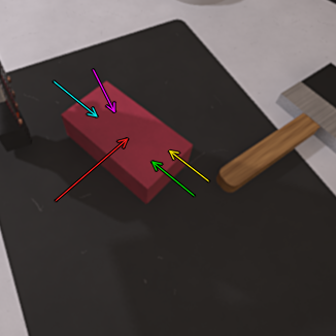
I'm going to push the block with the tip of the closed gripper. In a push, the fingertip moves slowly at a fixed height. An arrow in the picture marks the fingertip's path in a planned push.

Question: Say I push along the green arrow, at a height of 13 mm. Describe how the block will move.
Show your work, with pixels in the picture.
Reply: The push goes from (193, 195) to (152, 162).
In the picture, it goes mostly left.
The center of mass is at (125, 139).
The push's line passes through the center of mass.
Pushing left, through the center of mass, slides it with almost no turn.
Answer: It slides along with almost no turn.
